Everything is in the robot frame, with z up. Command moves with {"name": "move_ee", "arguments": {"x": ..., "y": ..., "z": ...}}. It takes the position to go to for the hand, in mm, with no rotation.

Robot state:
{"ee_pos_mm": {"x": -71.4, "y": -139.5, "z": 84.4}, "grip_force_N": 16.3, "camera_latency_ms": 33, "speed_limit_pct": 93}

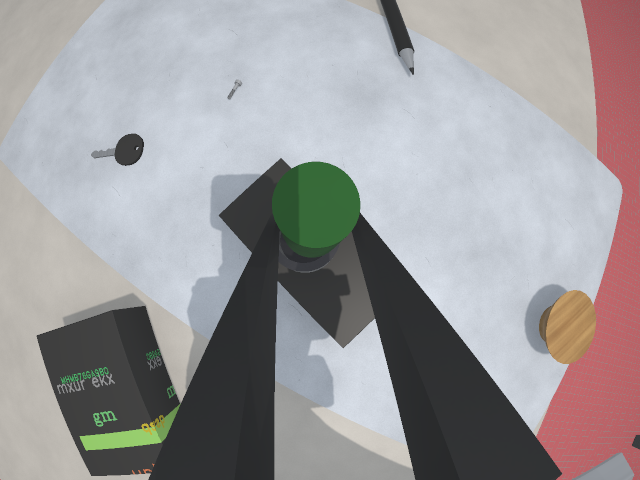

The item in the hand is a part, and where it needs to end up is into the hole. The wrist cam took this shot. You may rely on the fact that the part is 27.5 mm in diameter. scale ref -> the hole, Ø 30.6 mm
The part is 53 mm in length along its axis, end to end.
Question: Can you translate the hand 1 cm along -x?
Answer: {"name": "move_ee", "arguments": {"x": -81.4, "y": -139.5, "z": 84.4}}
